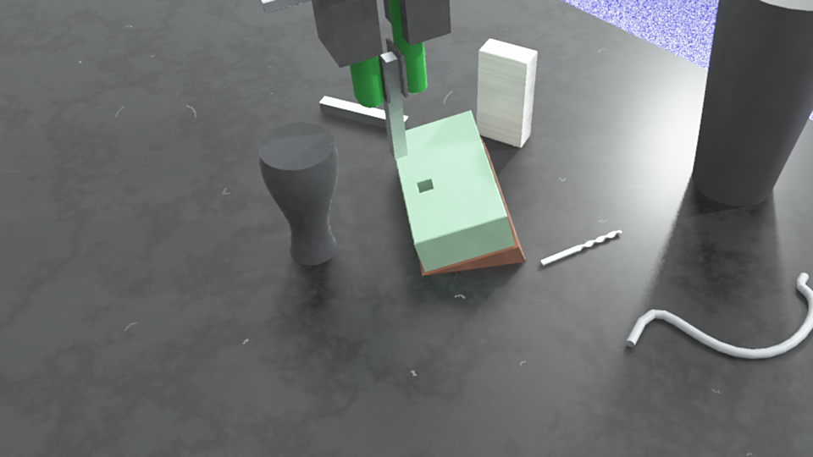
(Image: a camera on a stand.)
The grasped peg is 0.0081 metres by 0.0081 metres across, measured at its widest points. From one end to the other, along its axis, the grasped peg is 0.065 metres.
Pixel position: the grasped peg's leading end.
[398, 153]

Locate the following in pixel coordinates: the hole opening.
[424, 185]

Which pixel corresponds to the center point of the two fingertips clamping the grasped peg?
[390, 91]

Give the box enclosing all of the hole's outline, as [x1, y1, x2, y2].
[416, 178, 433, 193]

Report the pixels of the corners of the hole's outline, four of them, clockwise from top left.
[416, 182], [431, 178], [433, 188], [418, 193]

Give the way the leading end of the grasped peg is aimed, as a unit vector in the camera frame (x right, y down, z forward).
[0.08, 0.71, 0.70]

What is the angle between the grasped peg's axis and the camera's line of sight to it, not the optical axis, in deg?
51°

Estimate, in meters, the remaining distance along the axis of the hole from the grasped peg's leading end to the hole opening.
0.023 m

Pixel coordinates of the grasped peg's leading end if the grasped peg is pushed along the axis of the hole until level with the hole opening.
[408, 180]

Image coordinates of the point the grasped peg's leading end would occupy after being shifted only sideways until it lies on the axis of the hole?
[415, 158]

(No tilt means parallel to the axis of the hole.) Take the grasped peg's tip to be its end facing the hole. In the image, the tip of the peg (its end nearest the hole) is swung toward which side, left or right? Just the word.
left

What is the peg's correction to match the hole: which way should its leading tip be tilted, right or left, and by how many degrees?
Right, 11 degrees

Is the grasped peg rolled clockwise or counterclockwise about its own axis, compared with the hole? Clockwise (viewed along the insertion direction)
Counterclockwise

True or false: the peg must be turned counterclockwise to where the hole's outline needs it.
False

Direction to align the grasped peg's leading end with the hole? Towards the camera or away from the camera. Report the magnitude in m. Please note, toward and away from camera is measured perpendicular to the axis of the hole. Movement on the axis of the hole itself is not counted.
Towards, 0.009 m

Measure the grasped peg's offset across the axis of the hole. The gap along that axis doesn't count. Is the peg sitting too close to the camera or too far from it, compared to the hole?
Too far
